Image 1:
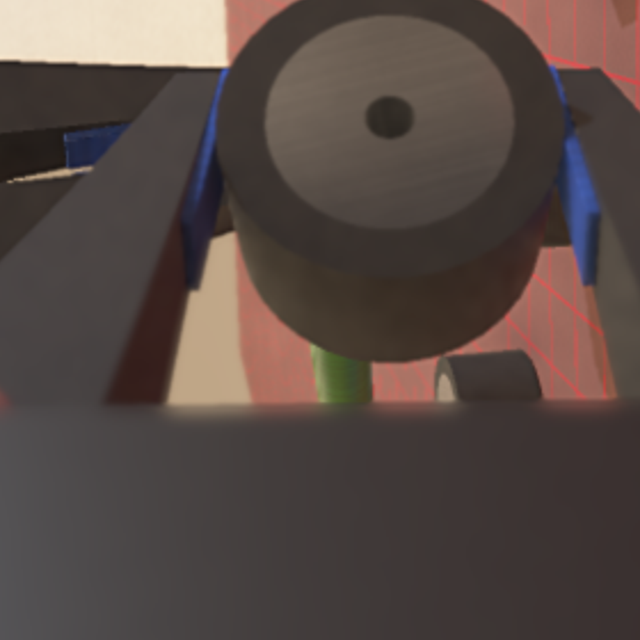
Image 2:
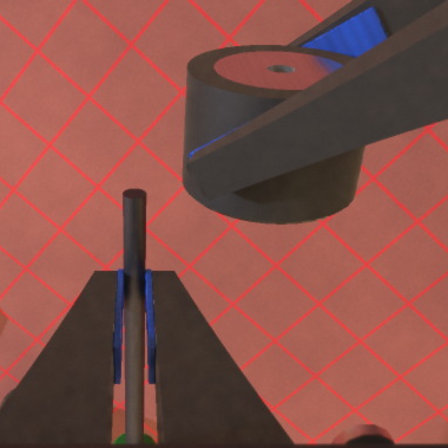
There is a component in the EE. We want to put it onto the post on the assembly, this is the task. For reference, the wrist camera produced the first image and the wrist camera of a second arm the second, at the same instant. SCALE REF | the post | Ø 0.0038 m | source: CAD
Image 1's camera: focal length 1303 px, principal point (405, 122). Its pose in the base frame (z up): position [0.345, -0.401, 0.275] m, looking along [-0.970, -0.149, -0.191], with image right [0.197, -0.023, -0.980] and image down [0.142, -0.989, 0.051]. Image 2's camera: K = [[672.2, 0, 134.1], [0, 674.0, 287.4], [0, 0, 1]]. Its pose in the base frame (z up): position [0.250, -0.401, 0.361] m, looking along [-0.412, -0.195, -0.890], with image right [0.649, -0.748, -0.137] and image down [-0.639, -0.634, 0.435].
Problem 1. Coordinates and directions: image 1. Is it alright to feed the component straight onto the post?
No. Shift the component 6.7 mm left and 20.7 mm to the far side. Then guide it straight on.
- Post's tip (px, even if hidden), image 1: (308, 43)
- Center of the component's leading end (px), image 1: (390, 222)
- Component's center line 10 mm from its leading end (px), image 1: (390, 170)
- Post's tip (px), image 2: (134, 193)
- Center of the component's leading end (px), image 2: (266, 186)
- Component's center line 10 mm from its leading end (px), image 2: (274, 126)
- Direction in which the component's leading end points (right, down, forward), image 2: [0.00, 0.83, 0.56]
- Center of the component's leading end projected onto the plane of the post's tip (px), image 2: (266, 187)
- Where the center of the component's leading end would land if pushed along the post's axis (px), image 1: (390, 223)
